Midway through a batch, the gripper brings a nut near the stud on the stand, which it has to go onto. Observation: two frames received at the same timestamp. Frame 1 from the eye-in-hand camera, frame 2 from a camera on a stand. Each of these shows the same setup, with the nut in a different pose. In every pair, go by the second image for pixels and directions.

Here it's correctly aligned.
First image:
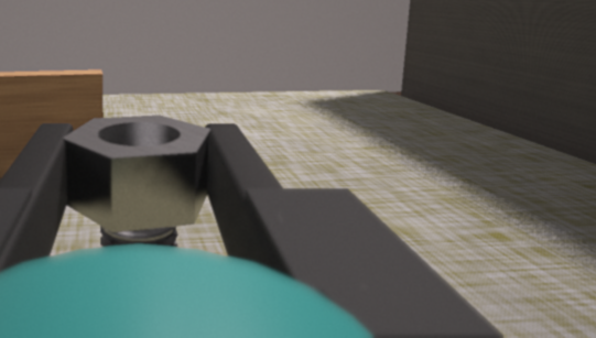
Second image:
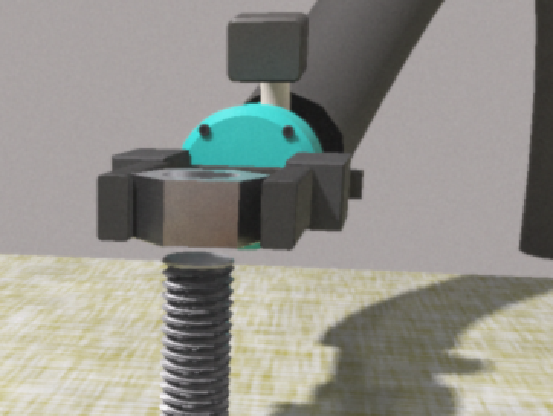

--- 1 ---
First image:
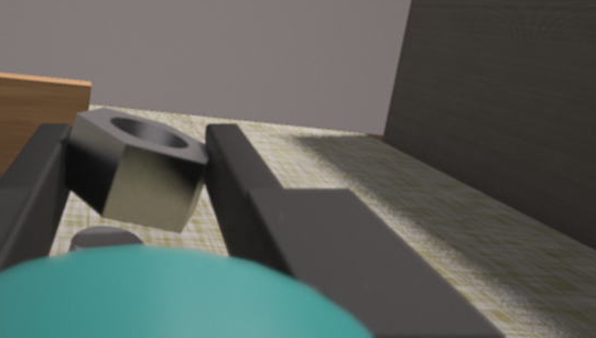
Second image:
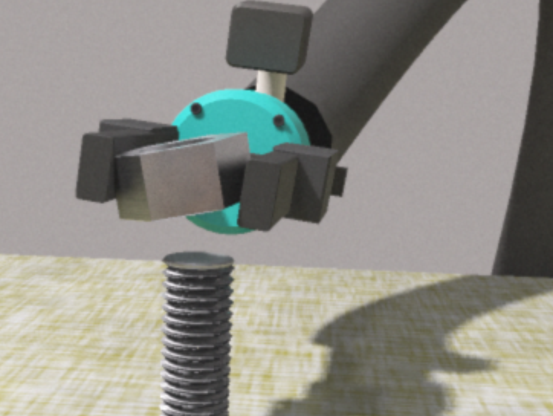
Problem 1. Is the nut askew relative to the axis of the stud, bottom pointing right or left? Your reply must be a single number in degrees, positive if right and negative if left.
11
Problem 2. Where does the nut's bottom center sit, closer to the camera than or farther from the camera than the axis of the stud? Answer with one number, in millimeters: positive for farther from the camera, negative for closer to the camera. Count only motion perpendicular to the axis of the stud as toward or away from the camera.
1.2
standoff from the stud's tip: 15.8 mm

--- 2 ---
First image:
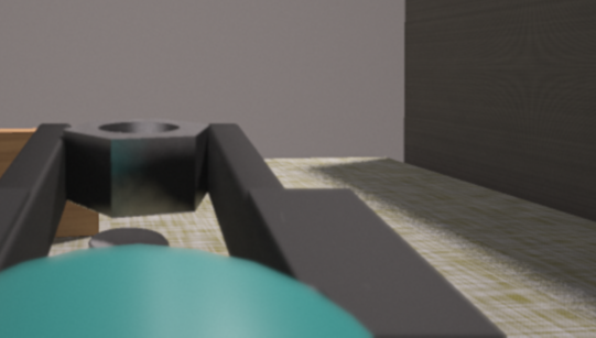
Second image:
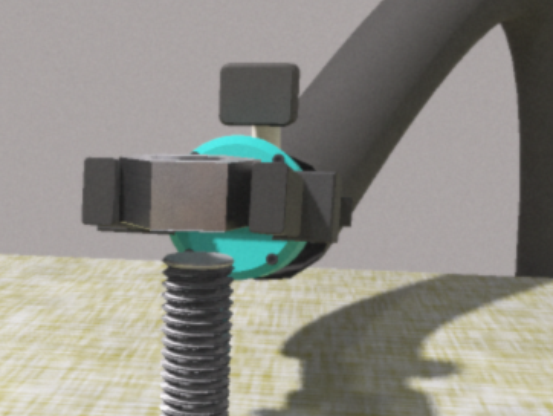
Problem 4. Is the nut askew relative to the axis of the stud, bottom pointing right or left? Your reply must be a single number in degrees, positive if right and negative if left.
0
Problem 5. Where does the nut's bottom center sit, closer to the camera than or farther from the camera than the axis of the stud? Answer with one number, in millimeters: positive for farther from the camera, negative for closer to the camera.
-3.8
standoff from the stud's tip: 11.7 mm

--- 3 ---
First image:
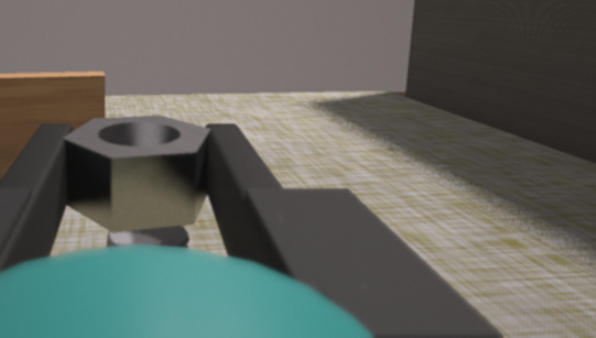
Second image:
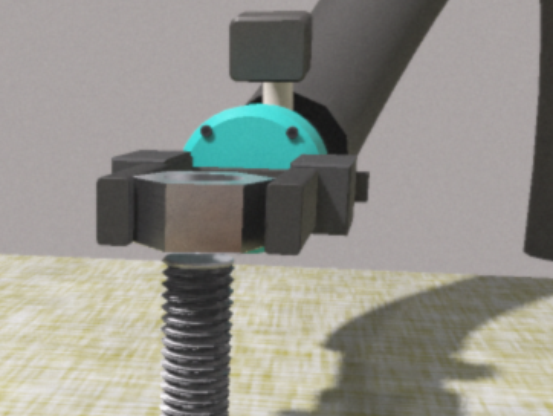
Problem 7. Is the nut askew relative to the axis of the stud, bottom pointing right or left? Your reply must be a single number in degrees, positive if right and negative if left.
0
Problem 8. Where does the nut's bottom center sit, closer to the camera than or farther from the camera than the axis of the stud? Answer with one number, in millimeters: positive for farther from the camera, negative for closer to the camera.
-9.2
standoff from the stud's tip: 6.2 mm

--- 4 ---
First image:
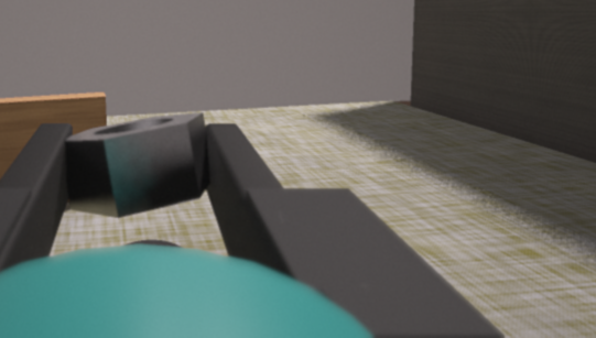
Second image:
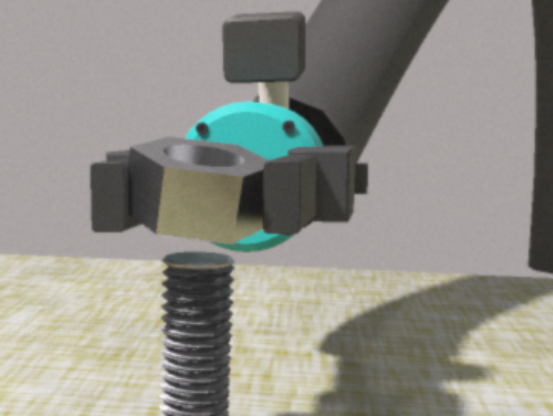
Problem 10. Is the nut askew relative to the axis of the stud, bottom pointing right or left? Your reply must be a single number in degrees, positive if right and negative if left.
-6
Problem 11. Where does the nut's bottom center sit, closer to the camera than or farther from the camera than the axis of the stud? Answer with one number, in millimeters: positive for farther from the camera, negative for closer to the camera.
-11.9
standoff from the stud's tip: 13.8 mm

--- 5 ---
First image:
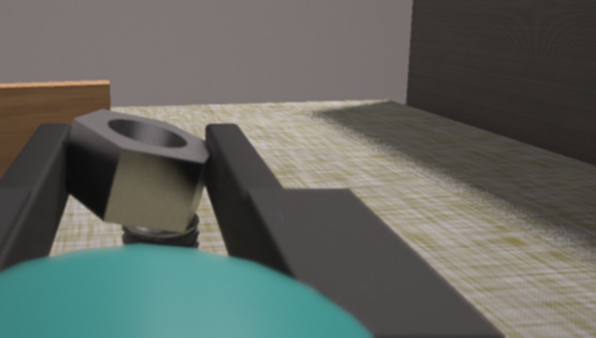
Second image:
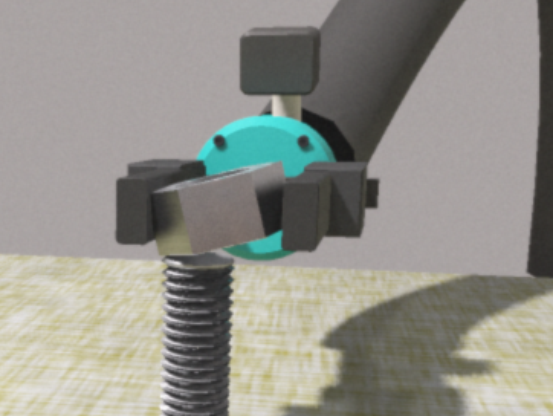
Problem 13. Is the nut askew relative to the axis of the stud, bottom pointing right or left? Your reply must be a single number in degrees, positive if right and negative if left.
15
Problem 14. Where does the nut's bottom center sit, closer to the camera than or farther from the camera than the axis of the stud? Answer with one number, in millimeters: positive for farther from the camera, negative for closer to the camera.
-1.2
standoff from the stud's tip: 6.0 mm
